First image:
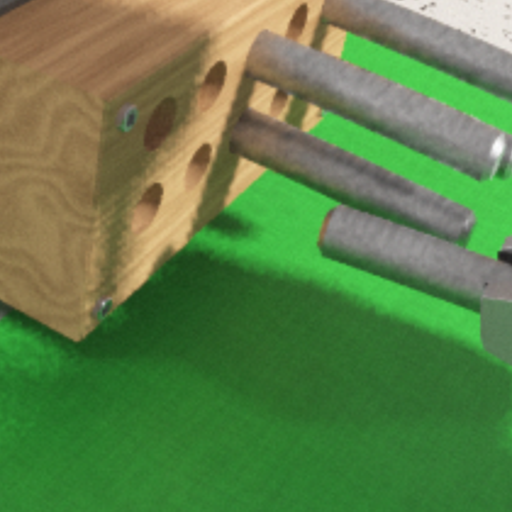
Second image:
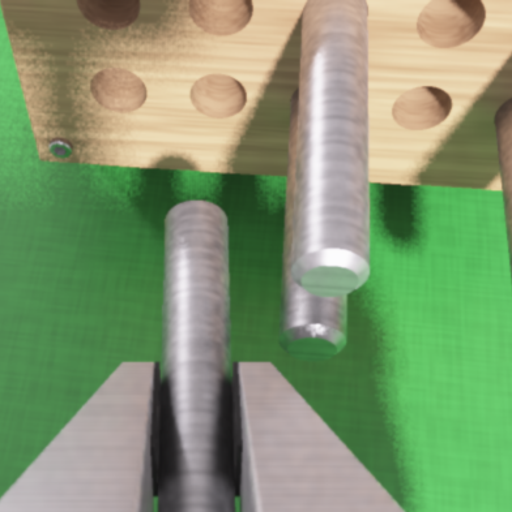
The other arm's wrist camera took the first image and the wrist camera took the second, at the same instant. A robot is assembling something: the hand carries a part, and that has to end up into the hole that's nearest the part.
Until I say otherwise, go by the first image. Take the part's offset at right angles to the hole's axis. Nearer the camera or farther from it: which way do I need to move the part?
Farther from it.
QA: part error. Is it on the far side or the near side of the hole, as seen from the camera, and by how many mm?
Near side, 1.7 mm
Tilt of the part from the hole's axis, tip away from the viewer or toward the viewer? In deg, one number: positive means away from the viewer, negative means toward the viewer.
-1
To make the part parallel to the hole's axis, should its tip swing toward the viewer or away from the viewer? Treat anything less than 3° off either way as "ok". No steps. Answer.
ok
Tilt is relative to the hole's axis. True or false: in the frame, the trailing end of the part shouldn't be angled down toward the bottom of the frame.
False
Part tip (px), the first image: [324, 228]
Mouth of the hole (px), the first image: [197, 166]
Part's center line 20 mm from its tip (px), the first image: [424, 263]
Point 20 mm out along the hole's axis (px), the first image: [286, 208]
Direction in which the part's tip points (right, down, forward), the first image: [-0.86, -0.36, 0.36]
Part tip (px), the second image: [196, 216]
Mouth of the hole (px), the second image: [218, 96]
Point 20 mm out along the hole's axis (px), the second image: [209, 179]
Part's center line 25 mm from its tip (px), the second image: [196, 338]
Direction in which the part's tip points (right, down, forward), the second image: [0.00, -0.86, 0.51]
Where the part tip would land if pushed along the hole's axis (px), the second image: [210, 92]
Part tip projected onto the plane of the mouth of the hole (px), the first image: [194, 166]
